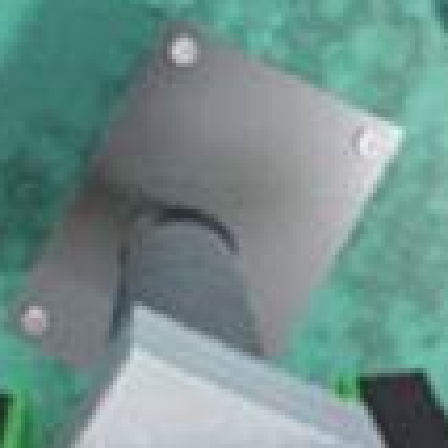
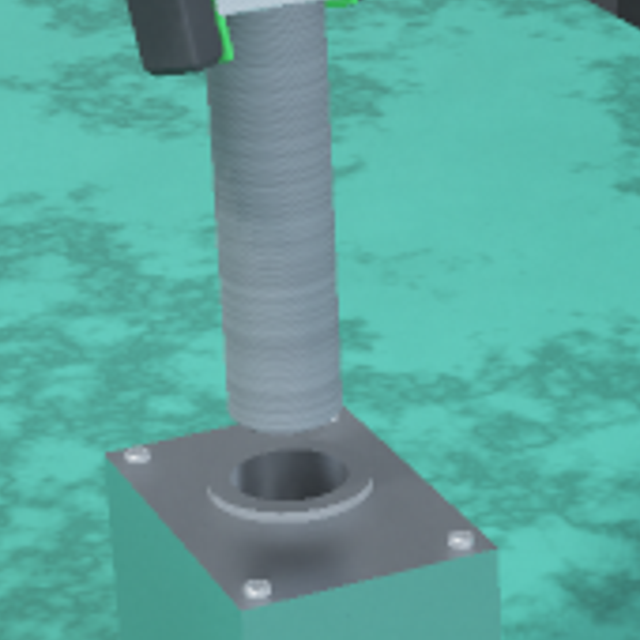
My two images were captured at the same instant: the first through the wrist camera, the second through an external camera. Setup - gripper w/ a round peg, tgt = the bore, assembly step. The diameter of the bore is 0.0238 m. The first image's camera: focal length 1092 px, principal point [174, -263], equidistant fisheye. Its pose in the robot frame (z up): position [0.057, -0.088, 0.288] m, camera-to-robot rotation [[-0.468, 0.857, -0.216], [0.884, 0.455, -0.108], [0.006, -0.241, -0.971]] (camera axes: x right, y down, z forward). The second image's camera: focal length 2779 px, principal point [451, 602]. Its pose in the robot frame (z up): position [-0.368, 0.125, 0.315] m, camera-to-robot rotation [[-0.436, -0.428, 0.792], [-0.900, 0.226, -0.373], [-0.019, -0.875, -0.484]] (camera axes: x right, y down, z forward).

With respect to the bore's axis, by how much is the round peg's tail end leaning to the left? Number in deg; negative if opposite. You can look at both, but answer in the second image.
0

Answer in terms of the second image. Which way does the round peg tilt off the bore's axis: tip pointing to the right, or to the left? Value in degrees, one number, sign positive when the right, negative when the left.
0
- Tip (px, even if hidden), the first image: [179, 278]
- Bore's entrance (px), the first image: [178, 261]
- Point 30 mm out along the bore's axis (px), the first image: [179, 299]
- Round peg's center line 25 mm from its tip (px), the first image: [181, 313]
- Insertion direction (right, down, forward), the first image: [-0.01, 0.24, 0.97]
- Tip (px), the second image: [285, 412]
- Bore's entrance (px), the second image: [289, 475]
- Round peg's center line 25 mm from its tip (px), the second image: [279, 296]
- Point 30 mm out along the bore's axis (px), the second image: [282, 338]
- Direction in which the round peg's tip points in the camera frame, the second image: [0.02, 0.87, 0.49]
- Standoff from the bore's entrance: 14.1 mm
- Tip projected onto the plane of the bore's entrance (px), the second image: [289, 475]
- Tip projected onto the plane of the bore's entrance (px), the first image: [179, 261]
